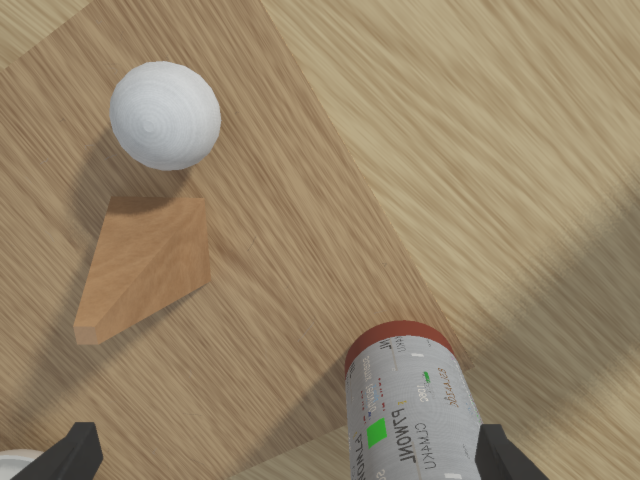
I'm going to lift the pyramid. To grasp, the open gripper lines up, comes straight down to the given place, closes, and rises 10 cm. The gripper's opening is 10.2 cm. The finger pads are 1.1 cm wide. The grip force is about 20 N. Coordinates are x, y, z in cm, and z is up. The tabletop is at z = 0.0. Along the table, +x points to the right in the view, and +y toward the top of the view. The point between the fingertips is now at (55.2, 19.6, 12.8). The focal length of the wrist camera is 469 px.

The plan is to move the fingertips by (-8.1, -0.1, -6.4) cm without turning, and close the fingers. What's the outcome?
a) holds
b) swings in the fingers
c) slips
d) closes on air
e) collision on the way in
a
